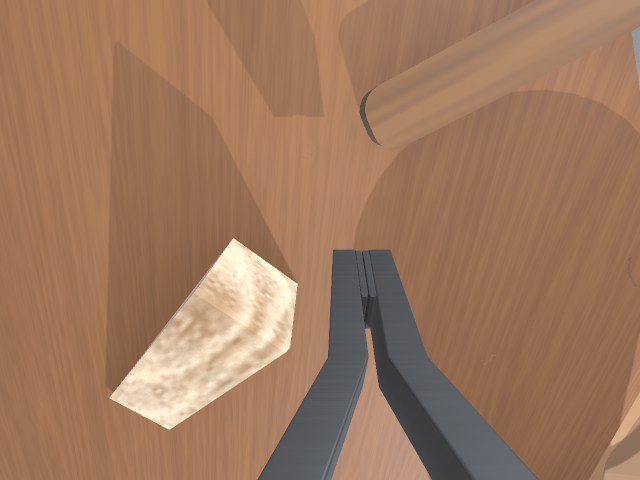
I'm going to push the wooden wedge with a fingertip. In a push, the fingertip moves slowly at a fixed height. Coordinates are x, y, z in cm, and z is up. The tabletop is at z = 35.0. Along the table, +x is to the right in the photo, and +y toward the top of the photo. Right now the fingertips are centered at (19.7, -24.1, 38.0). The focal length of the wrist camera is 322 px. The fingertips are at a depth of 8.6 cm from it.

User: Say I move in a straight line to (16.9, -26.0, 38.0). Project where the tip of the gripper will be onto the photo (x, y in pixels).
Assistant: (257, 327)

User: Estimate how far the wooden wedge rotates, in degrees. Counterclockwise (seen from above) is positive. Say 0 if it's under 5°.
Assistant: 0
